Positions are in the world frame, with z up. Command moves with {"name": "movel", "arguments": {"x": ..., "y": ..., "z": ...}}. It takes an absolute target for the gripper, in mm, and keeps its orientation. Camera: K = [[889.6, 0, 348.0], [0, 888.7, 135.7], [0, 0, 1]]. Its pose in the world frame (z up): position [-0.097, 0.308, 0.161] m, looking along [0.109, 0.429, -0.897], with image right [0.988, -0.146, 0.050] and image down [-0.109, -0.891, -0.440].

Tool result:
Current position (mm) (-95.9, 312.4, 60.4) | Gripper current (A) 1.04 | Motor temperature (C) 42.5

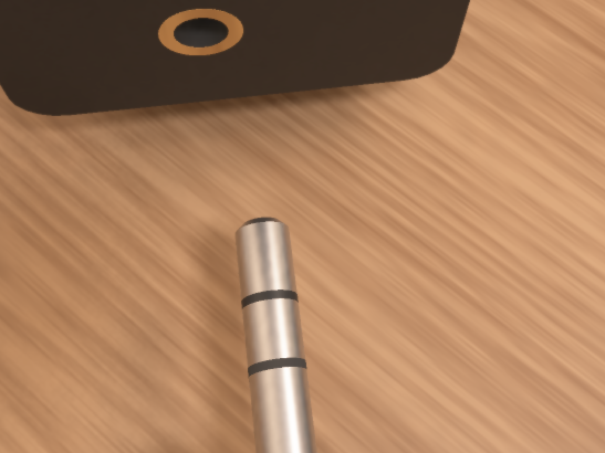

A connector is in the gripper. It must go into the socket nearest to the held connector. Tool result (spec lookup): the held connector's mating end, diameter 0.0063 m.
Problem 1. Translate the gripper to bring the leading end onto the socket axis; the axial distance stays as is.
{"name": "movel", "arguments": {"x": -100.6, "y": 312.4, "z": 66.3}}
